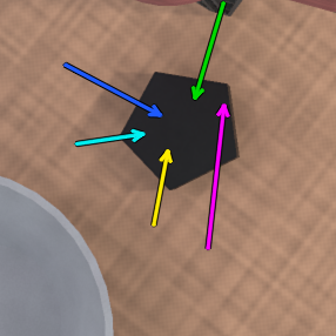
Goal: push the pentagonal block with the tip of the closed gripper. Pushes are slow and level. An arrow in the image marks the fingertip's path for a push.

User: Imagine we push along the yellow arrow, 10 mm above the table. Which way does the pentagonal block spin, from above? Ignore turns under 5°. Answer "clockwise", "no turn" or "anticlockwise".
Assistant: no turn
